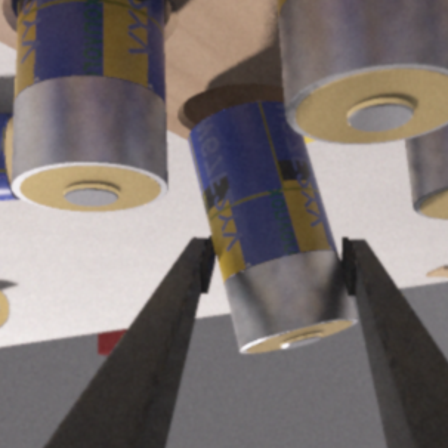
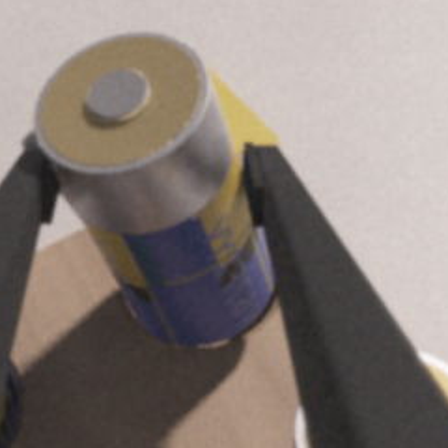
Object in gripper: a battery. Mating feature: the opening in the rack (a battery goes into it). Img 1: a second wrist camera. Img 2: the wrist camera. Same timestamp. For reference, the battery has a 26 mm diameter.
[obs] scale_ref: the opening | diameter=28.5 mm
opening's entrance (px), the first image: (242, 113)
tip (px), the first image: (242, 127)
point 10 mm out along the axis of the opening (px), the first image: (245, 152)
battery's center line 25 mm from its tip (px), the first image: (269, 228)
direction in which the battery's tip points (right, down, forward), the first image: [-0.25, -0.93, 0.28]
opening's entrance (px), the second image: (200, 272)
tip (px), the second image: (201, 280)
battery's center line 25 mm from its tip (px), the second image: (164, 198)
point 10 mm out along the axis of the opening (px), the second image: (198, 241)
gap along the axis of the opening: 5.7 mm
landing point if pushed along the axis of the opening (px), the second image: (202, 297)
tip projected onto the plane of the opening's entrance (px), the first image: (240, 104)
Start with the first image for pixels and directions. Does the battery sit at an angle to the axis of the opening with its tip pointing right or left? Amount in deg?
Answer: 11° left
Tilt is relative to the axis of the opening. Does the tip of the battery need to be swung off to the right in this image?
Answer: Yes.
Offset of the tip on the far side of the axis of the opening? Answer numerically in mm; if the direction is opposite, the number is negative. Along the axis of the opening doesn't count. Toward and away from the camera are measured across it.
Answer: -5.1
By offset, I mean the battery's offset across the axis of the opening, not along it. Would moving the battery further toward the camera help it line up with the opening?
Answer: No
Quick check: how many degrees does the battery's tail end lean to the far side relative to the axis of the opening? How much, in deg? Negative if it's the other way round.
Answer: 0
